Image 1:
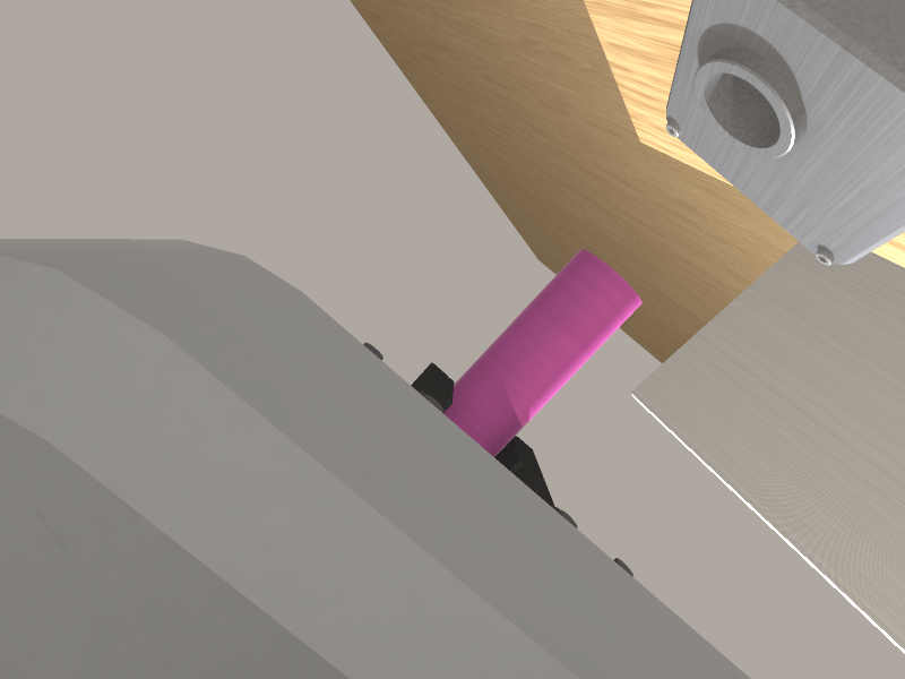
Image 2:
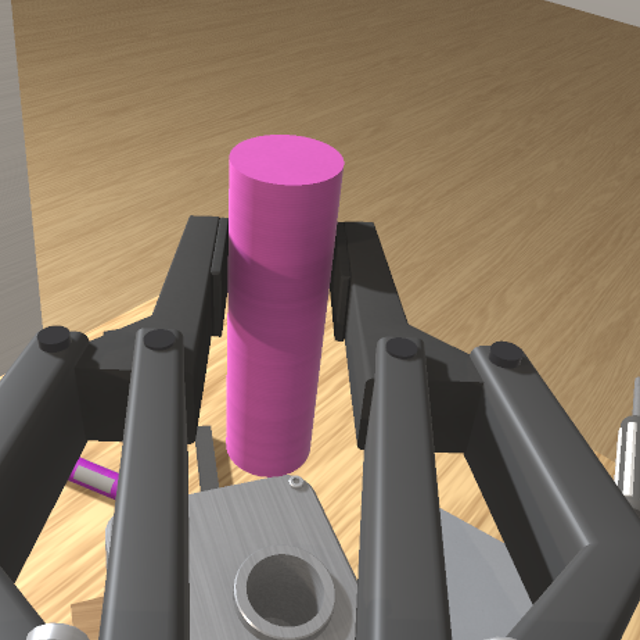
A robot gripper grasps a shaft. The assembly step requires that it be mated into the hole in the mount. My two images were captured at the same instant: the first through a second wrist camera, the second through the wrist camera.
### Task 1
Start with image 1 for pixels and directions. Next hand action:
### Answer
Swing the shaft's back end 4° toward the top of the picture, pivoting on its leading end. Move the shaft 8 mm toward the top of the picture and 13 mm toward the viewer. Then push it straight in.
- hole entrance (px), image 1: [740, 111]
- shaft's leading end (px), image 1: [610, 277]
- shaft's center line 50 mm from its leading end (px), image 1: [477, 416]
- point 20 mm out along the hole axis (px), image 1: [674, 173]
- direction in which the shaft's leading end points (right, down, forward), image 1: [0.68, -0.73, -0.08]
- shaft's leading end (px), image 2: [268, 443]
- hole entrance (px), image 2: [285, 589]
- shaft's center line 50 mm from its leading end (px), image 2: [279, 277]
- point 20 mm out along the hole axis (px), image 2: [295, 545]
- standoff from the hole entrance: 45 mm
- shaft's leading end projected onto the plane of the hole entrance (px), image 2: [250, 549]
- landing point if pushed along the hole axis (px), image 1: [743, 154]
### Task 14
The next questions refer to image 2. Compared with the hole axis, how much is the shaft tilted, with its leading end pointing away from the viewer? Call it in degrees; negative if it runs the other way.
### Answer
1
